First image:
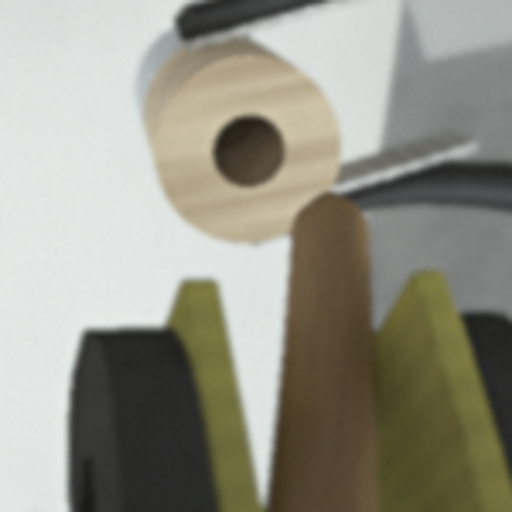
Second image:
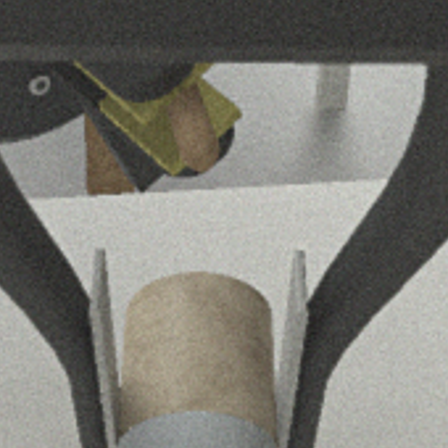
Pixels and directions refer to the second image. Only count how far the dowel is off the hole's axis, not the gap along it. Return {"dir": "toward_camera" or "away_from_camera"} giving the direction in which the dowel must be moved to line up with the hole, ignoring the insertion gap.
{"dir": "away_from_camera"}
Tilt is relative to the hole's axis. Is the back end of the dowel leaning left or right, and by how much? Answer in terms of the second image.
Left, 9.5°
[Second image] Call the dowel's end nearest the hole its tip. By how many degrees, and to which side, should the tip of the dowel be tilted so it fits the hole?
9.5° to the left
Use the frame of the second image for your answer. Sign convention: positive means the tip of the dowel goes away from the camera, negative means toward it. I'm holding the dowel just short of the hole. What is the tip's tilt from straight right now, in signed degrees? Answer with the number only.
-14.9
